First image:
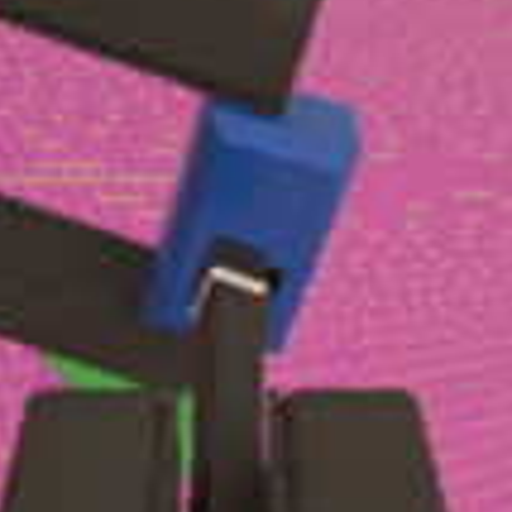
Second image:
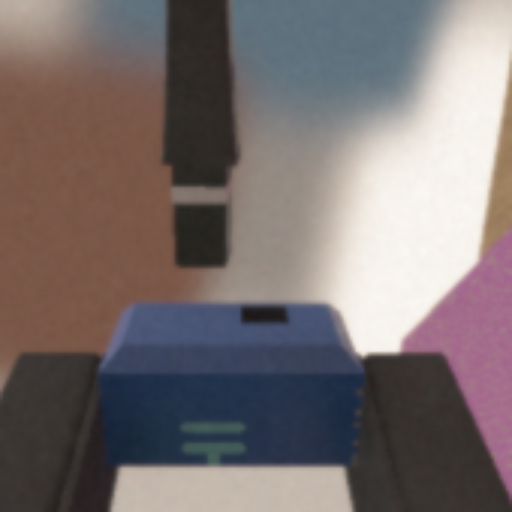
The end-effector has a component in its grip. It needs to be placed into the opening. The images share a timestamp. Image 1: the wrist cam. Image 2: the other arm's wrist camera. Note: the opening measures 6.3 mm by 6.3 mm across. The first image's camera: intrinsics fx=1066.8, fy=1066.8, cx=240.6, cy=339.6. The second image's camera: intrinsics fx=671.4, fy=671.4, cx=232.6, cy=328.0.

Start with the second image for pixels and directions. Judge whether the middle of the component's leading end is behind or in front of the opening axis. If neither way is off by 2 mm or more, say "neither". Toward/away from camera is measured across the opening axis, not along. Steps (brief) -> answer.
The second image: leading end at (204, 260), opening at (264, 314)
The first image: leading end at (229, 261), opening at (255, 285)
Let g be the gap along the axis, d the offset away from the second image's camera, and s the offset to the right in the second image
s ≈ -7.7 mm
In the second image it looks 6.4 mm out along the axis: 0.92 g + 0.38 d + 0.02 s = 6.4
In the first image it looks -2.9 mm across the axis (right is positive): 0.95 d - 0.32 s = -2.9
Solving: g = 9.5 mm, d = -5.6 mm
Answer: in front

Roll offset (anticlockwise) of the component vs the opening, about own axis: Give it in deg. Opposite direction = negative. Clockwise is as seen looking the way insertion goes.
-6
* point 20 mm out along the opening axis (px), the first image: (256, 379)
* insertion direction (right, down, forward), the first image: [0.00, -0.57, 0.82]
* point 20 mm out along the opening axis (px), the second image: (267, 164)
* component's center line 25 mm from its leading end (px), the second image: (200, 36)
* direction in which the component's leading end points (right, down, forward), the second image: [0.00, 0.92, 0.40]
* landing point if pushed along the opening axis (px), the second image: (205, 331)
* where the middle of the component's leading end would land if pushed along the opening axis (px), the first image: (230, 222)
